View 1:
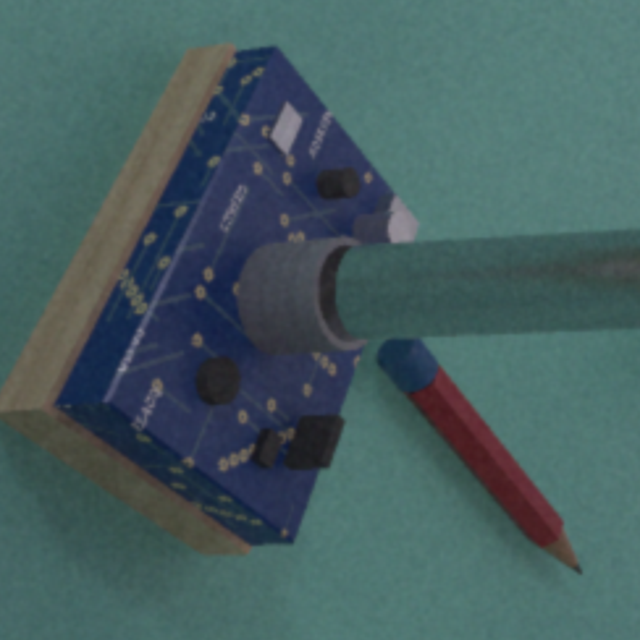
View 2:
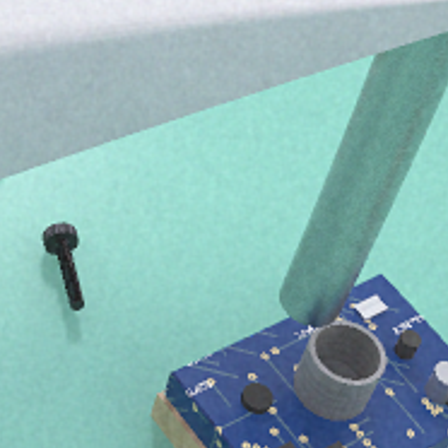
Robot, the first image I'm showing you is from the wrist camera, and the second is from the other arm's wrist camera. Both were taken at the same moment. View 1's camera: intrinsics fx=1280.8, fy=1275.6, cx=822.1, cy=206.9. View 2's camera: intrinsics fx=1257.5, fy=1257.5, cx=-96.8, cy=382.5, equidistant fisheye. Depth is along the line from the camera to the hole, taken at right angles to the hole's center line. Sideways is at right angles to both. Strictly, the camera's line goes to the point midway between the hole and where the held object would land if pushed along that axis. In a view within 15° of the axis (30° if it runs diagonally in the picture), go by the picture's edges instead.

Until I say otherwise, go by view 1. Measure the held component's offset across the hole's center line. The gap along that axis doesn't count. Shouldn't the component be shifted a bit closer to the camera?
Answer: No

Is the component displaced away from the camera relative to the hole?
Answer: No

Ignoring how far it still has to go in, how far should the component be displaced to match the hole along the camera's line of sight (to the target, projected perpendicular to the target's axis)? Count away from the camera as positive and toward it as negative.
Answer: +13 mm

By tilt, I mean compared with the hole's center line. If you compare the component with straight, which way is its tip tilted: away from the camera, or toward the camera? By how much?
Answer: Toward the camera, 2 degrees

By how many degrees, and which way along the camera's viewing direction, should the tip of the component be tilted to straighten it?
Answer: 2° away from the camera

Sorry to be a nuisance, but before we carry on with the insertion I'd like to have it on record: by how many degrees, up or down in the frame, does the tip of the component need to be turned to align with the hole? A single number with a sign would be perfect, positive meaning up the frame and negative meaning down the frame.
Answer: -2°

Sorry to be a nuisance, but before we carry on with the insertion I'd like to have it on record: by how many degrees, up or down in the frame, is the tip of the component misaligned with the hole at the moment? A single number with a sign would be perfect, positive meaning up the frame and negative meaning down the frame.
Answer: +2°

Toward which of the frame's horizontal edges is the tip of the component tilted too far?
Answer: Toward the top edge
